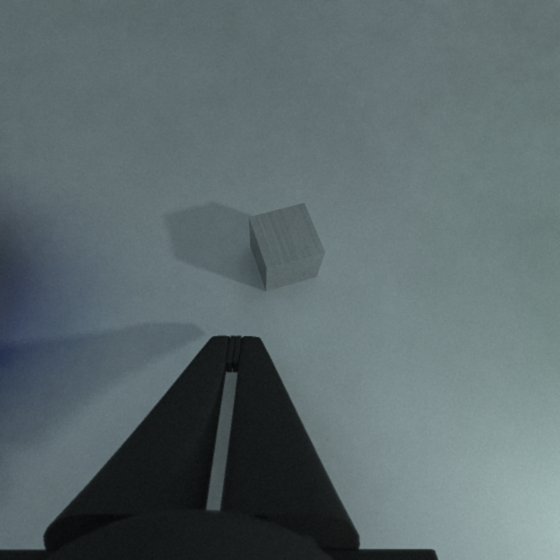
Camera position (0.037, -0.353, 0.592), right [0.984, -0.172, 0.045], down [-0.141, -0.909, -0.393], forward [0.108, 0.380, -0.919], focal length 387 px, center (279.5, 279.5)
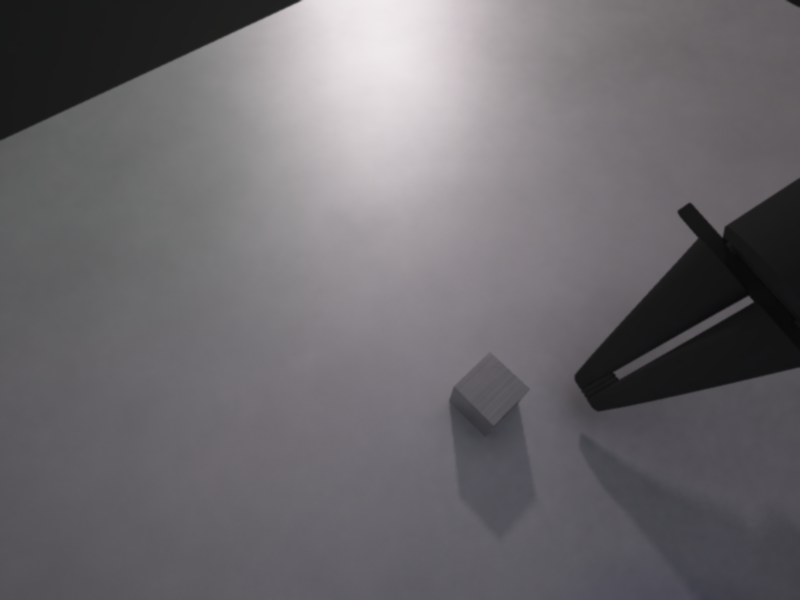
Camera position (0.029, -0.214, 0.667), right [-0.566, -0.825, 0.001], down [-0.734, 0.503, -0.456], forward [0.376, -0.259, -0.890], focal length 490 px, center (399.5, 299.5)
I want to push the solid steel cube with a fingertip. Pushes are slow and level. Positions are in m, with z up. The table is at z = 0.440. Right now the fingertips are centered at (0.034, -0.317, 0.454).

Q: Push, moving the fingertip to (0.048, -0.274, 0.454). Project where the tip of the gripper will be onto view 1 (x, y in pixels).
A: (257, 232)

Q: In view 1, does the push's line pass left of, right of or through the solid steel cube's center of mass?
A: Left of it

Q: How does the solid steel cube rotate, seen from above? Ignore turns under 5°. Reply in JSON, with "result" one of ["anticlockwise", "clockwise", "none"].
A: {"result": "clockwise"}
